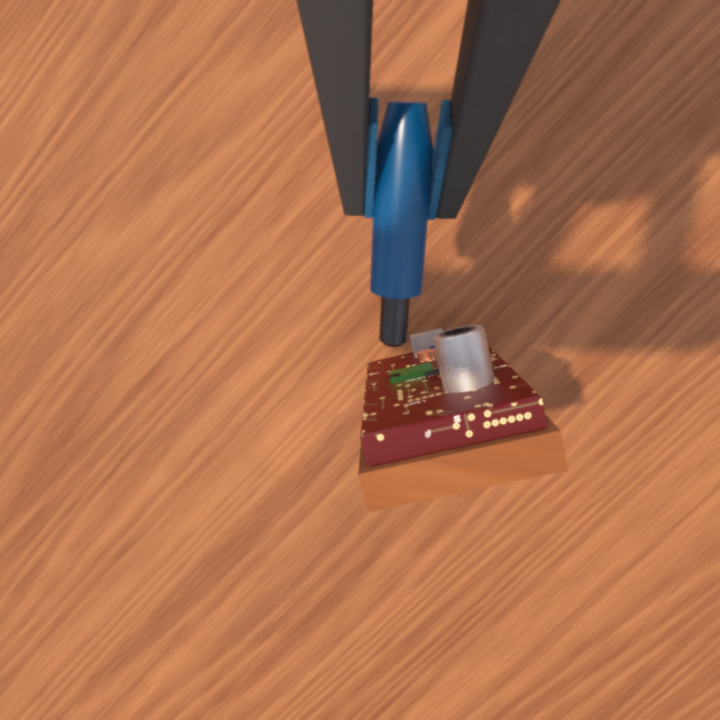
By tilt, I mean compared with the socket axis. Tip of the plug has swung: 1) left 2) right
1
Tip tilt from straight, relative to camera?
14° away from the camera.
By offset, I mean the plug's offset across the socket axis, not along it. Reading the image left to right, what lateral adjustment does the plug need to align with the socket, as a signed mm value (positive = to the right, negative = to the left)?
+14 mm
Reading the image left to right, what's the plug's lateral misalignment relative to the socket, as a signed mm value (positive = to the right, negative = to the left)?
-14 mm
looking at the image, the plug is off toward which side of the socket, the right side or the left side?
the left side
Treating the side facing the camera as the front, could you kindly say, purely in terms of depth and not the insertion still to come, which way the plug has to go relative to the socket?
Toward the back
